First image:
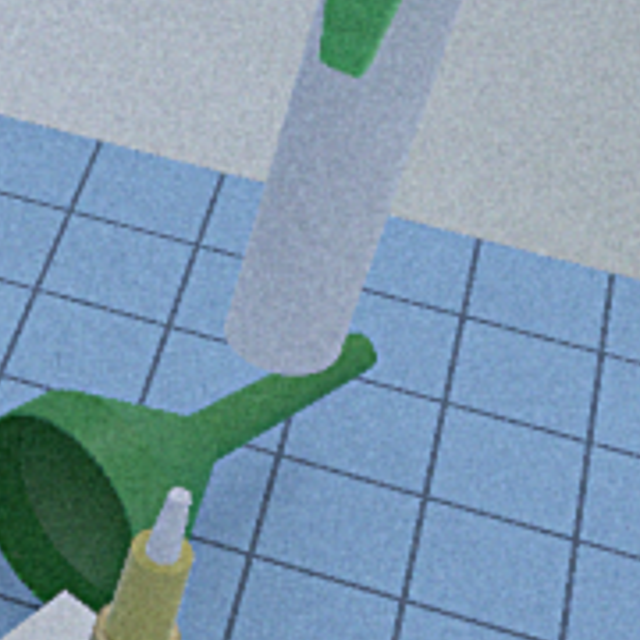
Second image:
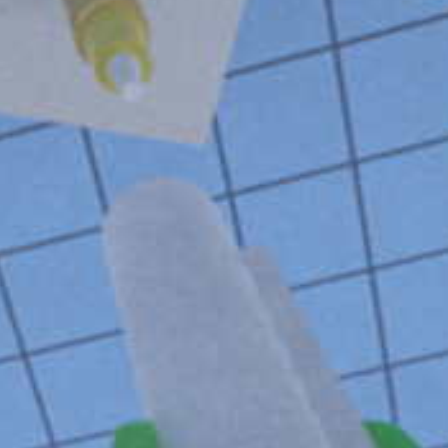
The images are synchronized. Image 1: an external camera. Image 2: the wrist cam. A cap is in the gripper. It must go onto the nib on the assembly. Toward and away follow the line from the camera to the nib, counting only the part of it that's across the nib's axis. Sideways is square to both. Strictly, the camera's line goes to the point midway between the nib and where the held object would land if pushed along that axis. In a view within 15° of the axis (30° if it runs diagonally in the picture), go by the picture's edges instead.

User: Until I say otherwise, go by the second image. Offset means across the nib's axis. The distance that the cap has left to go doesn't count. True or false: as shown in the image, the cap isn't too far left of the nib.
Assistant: False

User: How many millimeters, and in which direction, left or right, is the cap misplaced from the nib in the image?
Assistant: 1.8 mm, left

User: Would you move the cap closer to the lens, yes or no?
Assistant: Yes
